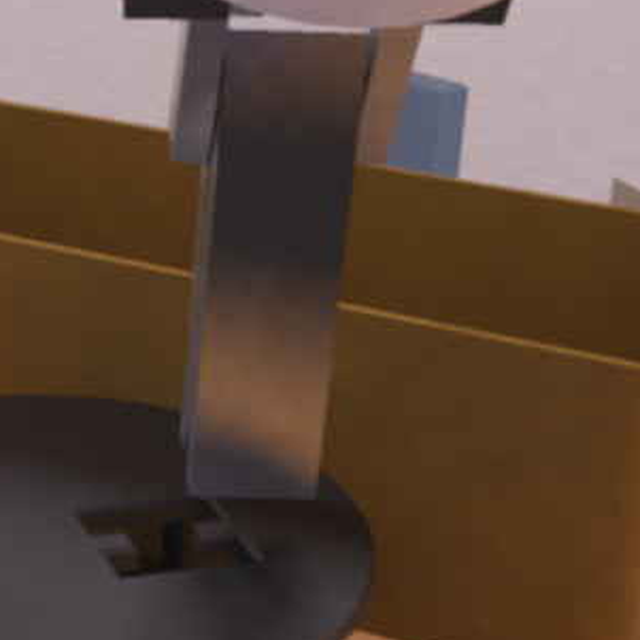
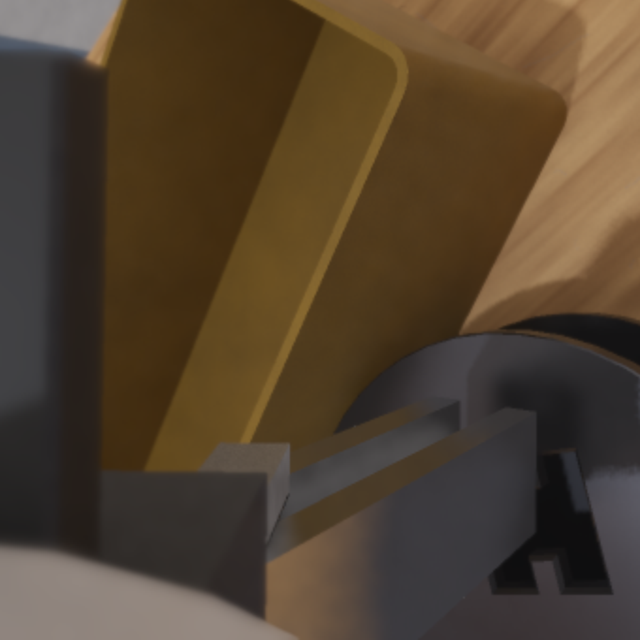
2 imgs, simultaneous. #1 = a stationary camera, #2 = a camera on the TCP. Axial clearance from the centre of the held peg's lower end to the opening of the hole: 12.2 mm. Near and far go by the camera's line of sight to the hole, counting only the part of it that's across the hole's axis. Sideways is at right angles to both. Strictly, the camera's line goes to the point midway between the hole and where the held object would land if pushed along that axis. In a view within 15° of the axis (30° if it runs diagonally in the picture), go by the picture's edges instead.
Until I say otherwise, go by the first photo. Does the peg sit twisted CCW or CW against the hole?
It sits twisted 16.4° CW.
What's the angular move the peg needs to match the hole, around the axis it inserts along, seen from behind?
16.4 degrees counterclockwise
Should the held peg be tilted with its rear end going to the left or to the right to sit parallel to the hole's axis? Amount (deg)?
1.3° left
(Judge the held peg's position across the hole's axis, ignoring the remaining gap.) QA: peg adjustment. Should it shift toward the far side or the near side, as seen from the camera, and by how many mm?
Near side, 7.3 mm
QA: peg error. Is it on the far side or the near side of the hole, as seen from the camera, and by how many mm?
Far side, 7.3 mm
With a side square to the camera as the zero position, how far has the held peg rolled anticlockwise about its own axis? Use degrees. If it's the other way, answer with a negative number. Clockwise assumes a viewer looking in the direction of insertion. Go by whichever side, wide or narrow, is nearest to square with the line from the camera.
8.4
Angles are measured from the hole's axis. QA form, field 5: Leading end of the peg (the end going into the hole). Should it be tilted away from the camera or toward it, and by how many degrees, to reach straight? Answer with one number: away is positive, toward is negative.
-4.5°
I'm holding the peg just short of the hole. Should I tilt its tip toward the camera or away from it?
Toward the camera.
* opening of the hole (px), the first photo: [166, 533]
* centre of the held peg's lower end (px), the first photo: [246, 465]
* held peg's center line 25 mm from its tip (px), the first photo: [257, 350]
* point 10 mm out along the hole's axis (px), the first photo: [168, 487]
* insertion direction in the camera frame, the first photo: [-0.02, 0.90, 0.43]
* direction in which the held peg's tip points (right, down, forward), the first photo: [-0.04, 0.87, 0.50]
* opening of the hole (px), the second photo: [532, 523]
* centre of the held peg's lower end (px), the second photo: [481, 461]
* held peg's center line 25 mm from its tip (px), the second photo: [421, 498]
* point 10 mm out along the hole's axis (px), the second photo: [510, 539]
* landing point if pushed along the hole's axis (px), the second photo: [510, 446]
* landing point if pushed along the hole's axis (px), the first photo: [242, 521]
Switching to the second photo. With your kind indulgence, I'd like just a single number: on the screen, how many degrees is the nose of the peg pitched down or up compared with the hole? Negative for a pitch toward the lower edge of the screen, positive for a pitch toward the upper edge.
+2.2°
